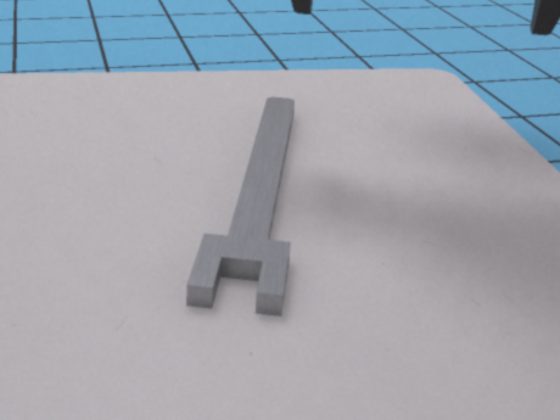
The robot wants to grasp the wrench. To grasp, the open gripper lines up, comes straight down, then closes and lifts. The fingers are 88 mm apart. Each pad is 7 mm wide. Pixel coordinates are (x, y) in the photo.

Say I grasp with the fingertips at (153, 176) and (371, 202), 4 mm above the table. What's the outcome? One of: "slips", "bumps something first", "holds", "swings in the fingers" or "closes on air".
holds
